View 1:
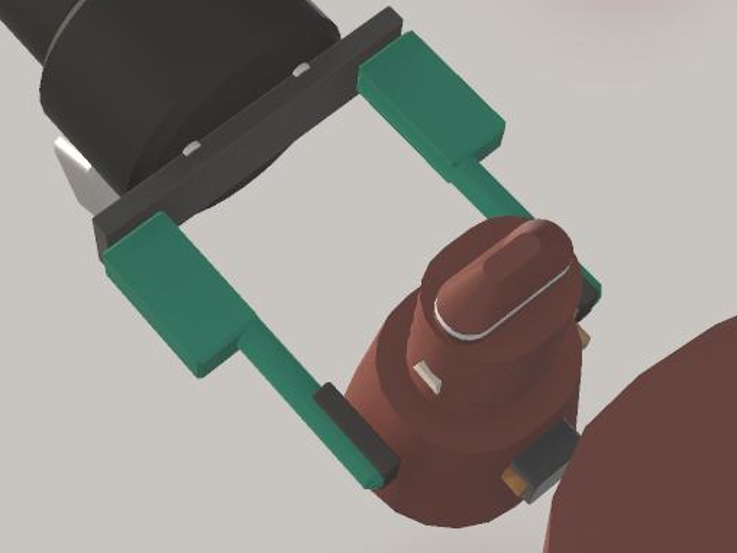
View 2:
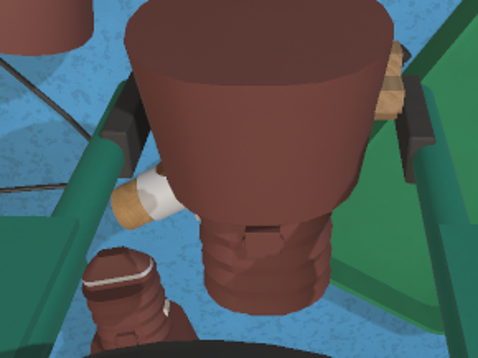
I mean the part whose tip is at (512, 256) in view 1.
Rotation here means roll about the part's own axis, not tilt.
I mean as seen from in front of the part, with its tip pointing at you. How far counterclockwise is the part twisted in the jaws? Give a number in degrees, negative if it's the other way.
-2
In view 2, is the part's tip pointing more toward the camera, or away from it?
Away
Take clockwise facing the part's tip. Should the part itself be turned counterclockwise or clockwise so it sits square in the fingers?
Counterclockwise
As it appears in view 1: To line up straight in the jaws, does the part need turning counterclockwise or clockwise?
Counterclockwise
